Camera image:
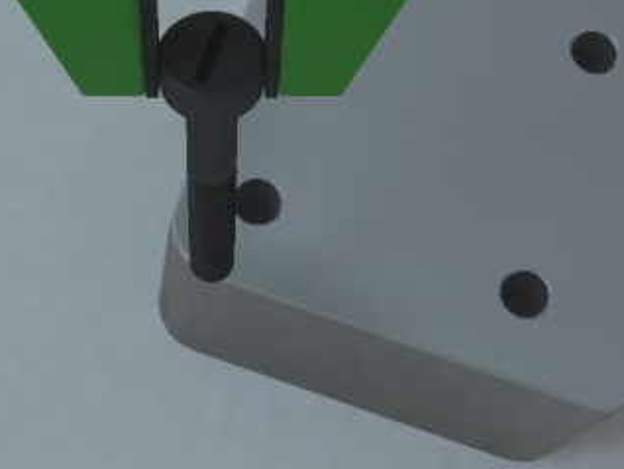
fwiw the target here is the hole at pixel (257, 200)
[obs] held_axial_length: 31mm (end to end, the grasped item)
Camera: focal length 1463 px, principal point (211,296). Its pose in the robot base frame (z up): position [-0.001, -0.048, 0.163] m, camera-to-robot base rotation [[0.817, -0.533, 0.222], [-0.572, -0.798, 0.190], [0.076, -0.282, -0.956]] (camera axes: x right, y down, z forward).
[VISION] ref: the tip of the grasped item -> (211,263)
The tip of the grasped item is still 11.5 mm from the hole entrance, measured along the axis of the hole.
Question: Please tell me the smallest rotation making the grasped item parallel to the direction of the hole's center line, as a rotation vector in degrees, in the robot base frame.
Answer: [11, -2, 0]
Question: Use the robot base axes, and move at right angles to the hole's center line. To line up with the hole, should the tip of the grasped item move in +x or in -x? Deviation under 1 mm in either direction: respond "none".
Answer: +x
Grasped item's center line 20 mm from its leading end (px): (211,141)
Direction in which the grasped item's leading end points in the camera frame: [0.00, 0.44, 0.90]
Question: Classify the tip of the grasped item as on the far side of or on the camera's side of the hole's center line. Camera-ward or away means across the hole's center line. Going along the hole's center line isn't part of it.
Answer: Camera's side
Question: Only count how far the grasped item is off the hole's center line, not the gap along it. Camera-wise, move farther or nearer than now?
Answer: Farther
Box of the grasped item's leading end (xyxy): [189, 243, 234, 283]
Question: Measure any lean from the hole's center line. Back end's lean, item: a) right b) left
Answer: b
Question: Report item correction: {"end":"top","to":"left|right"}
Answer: {"end":"top","to":"right"}
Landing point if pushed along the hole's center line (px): (202,300)
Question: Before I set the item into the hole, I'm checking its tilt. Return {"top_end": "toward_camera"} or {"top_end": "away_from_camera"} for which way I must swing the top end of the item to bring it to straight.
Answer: {"top_end": "toward_camera"}
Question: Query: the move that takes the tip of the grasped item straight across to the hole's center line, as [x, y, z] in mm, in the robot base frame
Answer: [10.3, 5.4, 0.0]
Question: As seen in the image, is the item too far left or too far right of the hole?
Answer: Too far left
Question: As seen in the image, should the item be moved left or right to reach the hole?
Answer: Right
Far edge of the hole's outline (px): (263,178)
